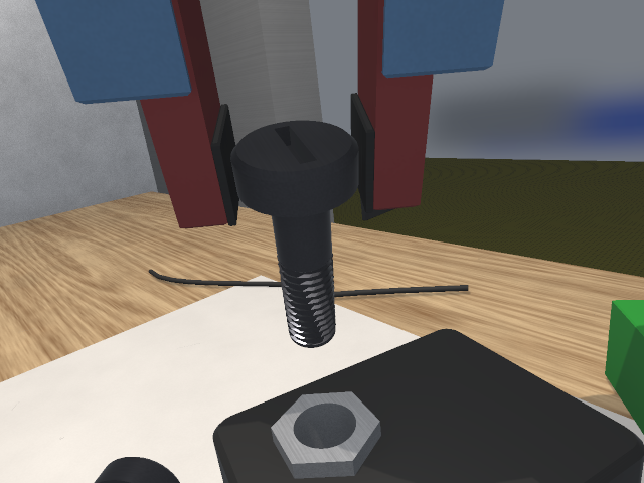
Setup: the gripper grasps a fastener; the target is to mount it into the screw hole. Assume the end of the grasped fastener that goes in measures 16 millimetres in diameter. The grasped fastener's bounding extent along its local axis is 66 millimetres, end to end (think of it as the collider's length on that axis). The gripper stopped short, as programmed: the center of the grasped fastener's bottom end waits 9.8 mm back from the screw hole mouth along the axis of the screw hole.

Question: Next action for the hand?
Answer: Tilt the fastener's rear end 19.8° away from the camera, pivoting on its bottom. Shift the fastener 33 mm towards the camera. Then slide it straight in.
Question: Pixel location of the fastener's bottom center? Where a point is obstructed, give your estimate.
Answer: [312, 330]
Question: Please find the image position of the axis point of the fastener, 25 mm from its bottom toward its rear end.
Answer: [306, 273]
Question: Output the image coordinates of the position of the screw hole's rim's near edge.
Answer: [328, 447]
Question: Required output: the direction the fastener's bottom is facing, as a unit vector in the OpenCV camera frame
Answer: [0.05, 0.79, 0.61]
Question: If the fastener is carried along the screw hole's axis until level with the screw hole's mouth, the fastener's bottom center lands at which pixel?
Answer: [316, 355]
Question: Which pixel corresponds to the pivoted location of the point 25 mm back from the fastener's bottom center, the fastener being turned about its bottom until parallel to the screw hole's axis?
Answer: [302, 259]
